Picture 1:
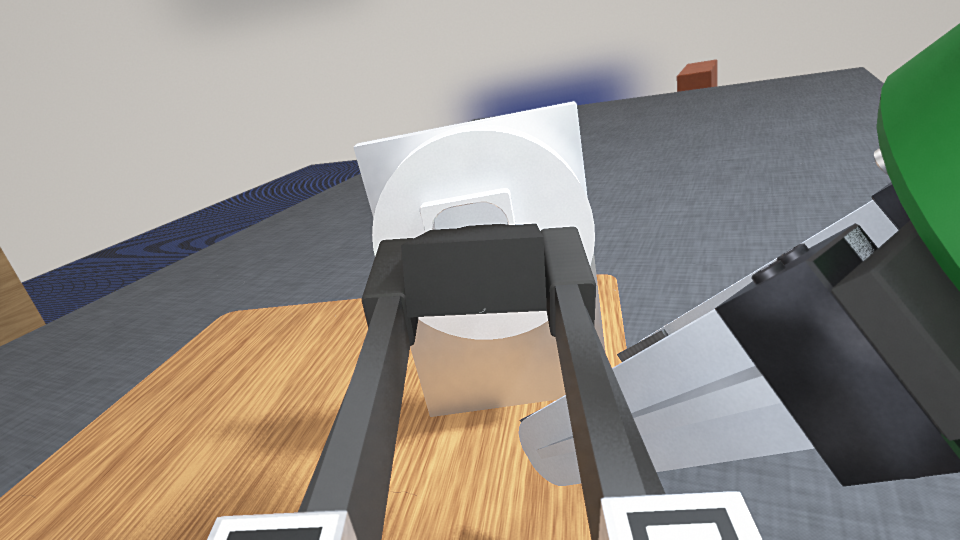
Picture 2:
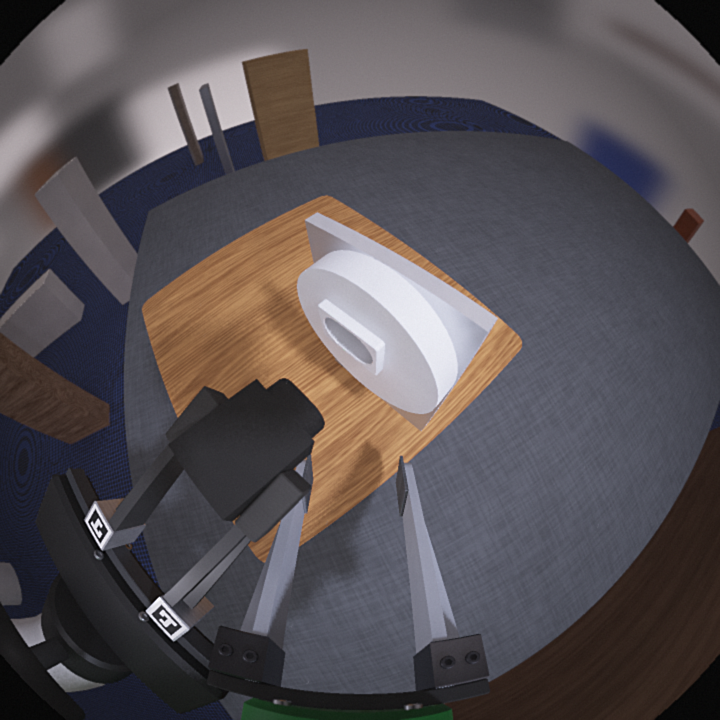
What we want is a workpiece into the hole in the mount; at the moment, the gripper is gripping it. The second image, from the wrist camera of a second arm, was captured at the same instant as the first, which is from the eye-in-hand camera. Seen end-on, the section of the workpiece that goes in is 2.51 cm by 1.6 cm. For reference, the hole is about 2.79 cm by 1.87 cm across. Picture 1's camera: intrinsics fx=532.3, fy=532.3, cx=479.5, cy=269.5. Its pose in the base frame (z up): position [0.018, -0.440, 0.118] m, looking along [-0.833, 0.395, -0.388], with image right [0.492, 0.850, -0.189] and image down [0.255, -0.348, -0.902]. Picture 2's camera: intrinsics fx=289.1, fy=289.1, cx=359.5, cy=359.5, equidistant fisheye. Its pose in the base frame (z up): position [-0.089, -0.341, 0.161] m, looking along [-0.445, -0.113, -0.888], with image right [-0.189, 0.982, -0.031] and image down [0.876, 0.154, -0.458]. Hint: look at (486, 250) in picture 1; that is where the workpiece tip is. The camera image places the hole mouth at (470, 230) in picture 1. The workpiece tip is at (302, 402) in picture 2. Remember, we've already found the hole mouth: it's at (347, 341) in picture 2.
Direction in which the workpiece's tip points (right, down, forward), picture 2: [0.66, -0.53, 0.54]
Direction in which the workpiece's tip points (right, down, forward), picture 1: [0.07, -0.16, 0.99]
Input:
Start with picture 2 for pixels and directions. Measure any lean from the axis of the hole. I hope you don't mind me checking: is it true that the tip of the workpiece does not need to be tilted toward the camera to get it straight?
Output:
No
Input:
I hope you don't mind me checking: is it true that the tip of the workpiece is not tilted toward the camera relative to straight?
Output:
Yes
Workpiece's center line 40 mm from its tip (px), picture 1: (476, 271)
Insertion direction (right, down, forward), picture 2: [0.68, -0.66, 0.32]
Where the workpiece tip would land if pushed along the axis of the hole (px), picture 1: (488, 218)
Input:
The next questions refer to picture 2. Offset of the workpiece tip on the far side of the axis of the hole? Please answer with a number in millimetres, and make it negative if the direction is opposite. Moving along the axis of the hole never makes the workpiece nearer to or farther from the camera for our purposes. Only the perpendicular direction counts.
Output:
-5.8
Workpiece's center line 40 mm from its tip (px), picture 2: (218, 470)
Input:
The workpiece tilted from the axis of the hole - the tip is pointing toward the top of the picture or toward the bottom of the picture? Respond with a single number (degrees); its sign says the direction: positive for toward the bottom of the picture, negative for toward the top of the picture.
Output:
5
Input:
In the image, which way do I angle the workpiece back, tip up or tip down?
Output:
Tip up
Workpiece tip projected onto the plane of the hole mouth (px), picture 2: (359, 347)
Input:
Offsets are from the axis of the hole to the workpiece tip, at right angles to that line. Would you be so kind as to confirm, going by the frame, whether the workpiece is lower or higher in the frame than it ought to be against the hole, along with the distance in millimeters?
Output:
Lower, 5.3 mm
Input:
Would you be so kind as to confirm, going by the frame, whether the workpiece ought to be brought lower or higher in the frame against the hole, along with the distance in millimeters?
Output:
Higher, 5.3 mm
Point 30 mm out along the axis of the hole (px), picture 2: (294, 390)
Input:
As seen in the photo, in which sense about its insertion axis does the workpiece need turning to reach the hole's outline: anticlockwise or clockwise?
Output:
anticlockwise
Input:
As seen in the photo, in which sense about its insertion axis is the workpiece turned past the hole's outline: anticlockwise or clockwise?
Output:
clockwise
